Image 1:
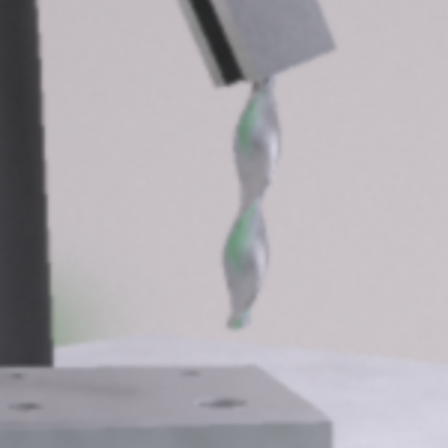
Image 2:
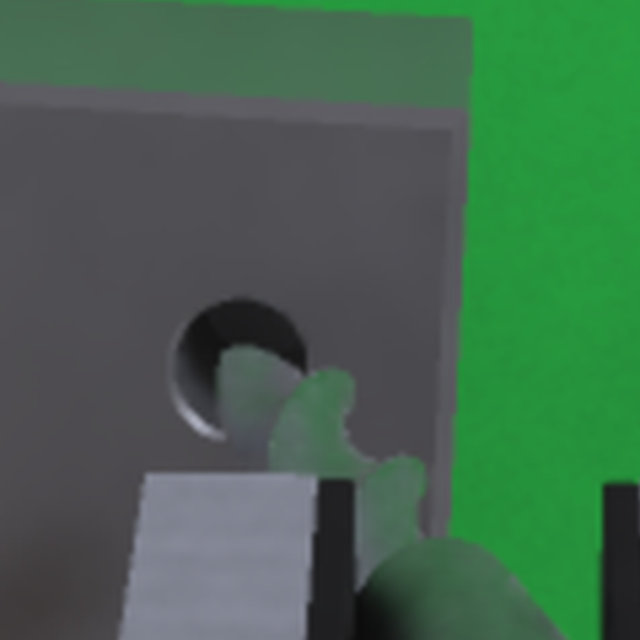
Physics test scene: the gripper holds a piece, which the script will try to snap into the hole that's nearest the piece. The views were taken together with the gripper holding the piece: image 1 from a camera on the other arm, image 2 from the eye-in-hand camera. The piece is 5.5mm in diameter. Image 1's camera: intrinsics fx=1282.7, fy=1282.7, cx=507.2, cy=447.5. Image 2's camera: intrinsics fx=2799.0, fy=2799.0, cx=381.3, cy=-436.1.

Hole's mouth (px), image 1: (220, 402)
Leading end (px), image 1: (238, 323)
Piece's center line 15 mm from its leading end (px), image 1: (250, 204)
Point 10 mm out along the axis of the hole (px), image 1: (220, 323)
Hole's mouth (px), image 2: (240, 368)
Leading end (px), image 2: (275, 391)
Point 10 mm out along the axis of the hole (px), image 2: (219, 429)
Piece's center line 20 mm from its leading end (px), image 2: (364, 522)
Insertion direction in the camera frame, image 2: [0.03, 0.04, 1.00]
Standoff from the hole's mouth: 10.3 mm
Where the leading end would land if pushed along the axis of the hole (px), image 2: (291, 331)
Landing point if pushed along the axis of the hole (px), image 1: (238, 405)
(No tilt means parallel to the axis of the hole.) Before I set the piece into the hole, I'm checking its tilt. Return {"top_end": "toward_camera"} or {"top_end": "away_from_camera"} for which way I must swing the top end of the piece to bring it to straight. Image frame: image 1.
{"top_end": "away_from_camera"}
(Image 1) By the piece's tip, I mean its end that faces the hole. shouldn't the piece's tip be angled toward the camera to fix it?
yes
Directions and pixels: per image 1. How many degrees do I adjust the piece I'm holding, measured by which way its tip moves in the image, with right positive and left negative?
5°
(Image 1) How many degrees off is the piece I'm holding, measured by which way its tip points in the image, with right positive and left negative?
-5°
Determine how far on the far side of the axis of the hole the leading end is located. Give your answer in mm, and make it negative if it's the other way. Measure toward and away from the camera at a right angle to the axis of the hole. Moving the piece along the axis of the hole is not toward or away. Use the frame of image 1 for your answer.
-1.8
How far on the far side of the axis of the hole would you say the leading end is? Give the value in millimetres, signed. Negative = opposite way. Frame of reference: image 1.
-1.8
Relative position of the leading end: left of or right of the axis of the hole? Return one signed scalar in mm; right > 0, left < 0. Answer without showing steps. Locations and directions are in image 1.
2.2
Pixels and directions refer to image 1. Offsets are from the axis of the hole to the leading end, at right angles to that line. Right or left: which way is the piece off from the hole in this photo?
It's off to the right.
